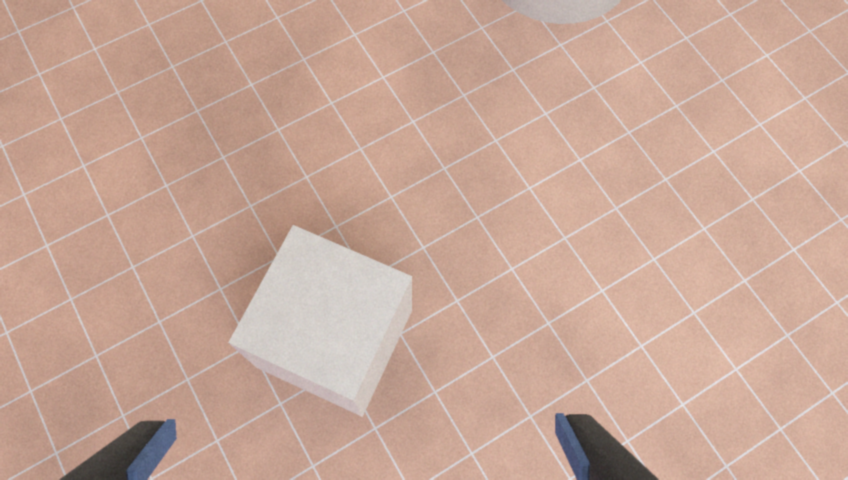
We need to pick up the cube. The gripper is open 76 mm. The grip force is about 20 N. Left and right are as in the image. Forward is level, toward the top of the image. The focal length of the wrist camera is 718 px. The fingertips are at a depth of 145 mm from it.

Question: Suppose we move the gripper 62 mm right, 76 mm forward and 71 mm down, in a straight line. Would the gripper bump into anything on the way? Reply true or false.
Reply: false
